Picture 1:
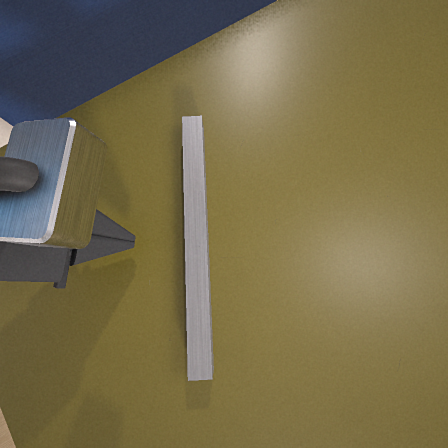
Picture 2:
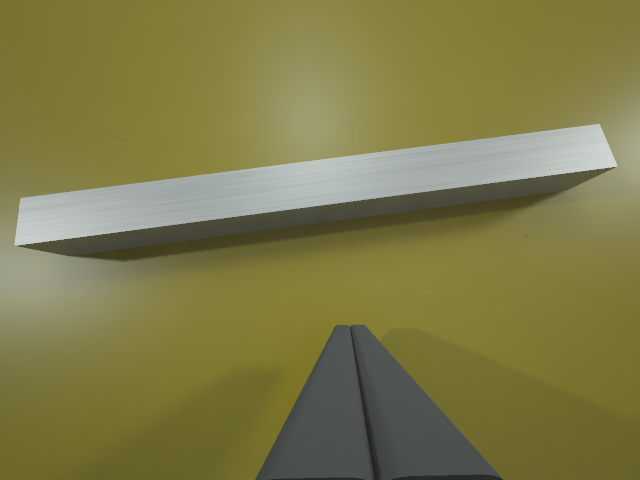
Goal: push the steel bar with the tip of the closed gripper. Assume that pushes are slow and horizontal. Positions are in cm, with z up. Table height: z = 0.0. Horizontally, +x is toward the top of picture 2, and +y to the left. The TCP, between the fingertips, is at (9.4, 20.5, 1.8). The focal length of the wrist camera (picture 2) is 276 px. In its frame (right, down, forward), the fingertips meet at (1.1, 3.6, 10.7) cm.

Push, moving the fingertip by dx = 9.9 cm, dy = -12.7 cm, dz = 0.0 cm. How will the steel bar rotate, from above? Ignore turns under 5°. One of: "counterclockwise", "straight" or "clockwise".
counterclockwise

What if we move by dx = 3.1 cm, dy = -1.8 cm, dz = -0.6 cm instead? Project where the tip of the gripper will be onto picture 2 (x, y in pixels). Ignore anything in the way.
(389, 255)

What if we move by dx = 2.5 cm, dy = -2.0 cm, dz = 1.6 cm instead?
(407, 261)

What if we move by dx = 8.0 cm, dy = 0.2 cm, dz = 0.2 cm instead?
(341, 145)

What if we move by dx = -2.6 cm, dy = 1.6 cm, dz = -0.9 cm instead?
(309, 397)

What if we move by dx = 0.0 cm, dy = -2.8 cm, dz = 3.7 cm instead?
(472, 345)
